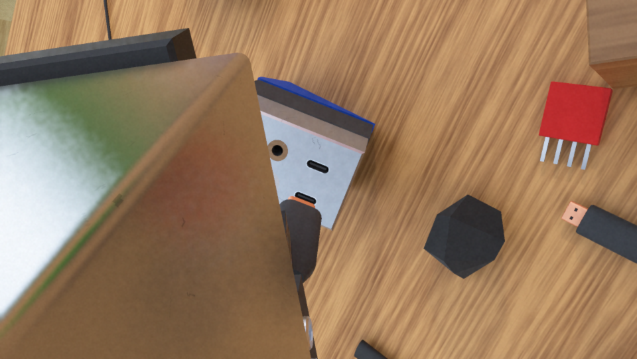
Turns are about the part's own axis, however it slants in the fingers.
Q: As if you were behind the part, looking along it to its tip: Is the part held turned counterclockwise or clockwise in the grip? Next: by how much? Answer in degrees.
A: 31° clockwise

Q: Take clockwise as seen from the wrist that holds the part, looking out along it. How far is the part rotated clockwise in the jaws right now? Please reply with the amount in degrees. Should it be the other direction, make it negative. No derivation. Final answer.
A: 31
